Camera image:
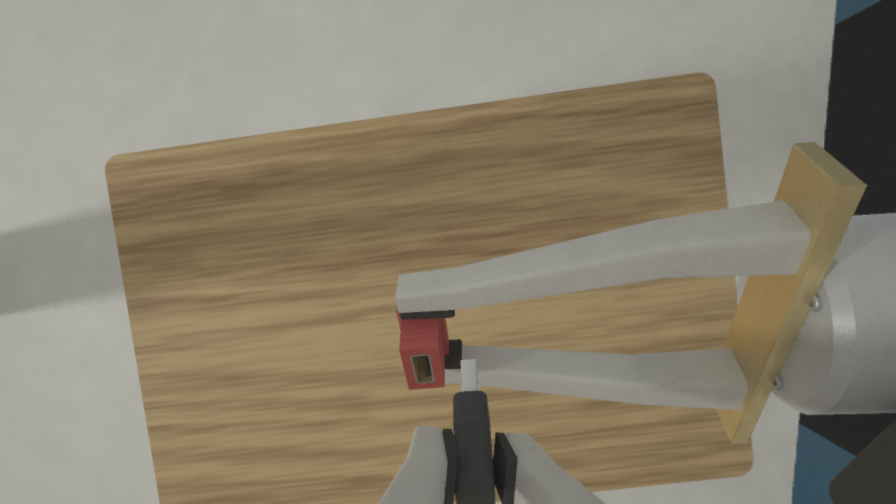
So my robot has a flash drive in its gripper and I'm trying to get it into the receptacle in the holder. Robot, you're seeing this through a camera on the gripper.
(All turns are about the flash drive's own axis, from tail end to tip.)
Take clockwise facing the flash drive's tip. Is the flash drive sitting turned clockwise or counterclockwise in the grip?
clockwise
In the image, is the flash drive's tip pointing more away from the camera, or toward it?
away
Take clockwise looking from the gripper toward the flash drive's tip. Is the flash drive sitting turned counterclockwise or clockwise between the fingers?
counterclockwise
